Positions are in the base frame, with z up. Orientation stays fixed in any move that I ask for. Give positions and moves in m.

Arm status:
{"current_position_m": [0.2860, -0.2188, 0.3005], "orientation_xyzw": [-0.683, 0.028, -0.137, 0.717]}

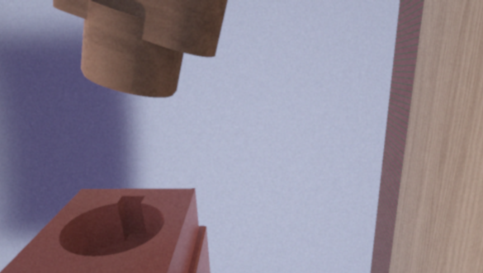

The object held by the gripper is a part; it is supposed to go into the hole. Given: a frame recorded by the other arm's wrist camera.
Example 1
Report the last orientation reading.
[-0.683, 0.028, -0.137, 0.717]

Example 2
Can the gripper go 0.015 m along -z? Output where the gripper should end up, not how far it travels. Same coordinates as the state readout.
[0.2860, -0.2188, 0.2855]
